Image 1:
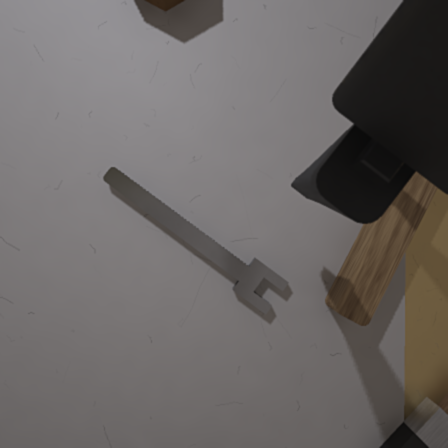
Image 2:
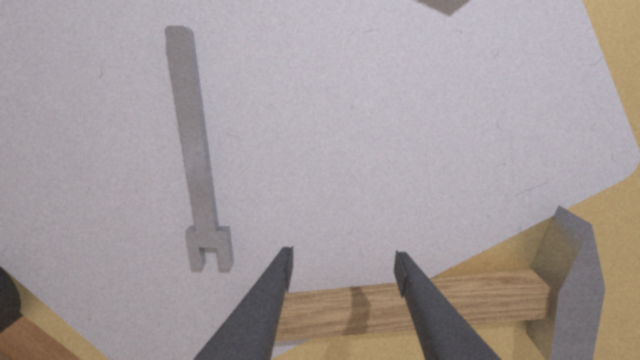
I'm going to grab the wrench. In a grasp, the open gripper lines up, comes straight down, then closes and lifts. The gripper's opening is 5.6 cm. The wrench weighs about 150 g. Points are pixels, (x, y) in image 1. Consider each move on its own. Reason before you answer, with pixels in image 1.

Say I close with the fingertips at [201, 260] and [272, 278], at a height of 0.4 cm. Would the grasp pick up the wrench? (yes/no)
Way in: a finger hits the wrench at [202, 252].
Answer: no

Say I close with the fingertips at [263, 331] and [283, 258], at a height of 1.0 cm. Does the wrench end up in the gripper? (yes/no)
Way in: clear.
Between the pads: nothing. They close 0.3 cm short of it.
Answer: no
